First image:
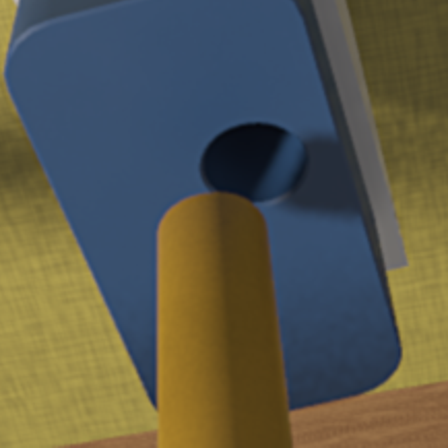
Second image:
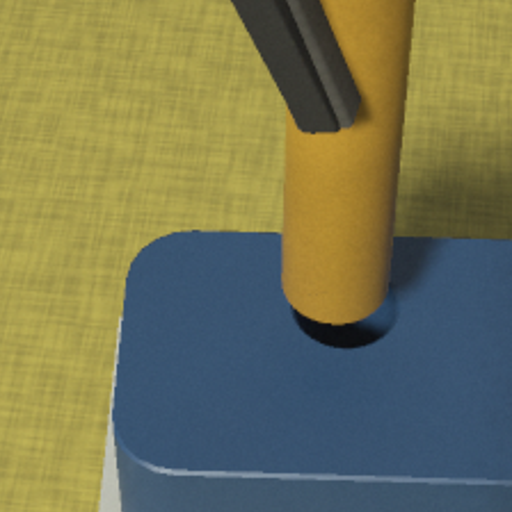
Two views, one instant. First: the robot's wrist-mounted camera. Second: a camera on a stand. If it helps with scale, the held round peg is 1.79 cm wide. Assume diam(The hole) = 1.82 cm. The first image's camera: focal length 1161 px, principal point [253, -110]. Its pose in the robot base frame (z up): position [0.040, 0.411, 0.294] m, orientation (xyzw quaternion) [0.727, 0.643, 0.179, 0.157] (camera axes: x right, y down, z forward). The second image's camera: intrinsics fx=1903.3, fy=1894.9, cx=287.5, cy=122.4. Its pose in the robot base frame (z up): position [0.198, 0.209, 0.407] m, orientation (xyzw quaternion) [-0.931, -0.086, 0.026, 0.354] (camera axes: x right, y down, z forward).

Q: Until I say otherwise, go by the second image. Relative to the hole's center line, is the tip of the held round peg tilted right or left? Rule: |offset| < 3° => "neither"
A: neither
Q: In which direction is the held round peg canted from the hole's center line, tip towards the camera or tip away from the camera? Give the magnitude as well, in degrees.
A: Towards, 1°
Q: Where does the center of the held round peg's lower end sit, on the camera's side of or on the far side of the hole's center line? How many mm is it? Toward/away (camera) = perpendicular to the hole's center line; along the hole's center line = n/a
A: Camera's side, 7.5 mm
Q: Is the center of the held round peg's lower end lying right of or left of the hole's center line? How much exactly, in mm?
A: Left, 2.0 mm
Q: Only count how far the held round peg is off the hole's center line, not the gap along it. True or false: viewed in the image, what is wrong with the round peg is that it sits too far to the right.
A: False
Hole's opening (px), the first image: [254, 165]
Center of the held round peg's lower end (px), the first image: [213, 234]
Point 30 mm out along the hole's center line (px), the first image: [266, 297]
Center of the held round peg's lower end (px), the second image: [335, 280]
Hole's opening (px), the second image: [345, 303]
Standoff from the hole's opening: 16.5 mm
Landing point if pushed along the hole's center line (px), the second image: [332, 337]
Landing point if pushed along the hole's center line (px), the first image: [210, 166]
